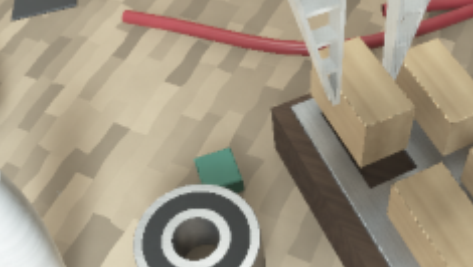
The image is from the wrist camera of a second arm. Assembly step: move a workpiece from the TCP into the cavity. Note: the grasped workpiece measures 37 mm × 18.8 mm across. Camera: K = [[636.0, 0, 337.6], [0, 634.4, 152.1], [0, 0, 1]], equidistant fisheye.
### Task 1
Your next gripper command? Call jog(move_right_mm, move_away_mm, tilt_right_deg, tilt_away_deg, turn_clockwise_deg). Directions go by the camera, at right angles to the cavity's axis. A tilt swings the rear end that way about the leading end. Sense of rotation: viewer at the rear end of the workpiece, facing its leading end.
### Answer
jog(4.3, -4.7, -1, -1, 1)

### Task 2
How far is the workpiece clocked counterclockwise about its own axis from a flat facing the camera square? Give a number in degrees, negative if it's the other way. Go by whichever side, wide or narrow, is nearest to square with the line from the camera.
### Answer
35

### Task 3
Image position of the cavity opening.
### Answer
(368, 139)

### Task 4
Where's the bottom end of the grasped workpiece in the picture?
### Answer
(357, 120)

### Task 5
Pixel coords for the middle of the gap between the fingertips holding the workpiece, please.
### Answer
(361, 88)

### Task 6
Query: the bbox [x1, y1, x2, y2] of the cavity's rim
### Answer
[320, 94, 418, 188]

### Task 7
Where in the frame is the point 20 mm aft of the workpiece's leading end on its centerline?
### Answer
(361, 83)

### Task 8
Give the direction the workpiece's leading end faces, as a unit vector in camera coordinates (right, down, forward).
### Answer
[-0.05, 0.59, 0.81]

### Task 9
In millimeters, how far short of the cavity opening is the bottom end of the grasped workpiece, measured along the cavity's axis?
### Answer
4.3 mm

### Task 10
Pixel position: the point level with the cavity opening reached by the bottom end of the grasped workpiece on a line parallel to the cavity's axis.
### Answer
(357, 128)

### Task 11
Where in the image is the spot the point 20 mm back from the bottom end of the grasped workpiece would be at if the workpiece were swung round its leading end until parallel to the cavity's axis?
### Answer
(360, 84)
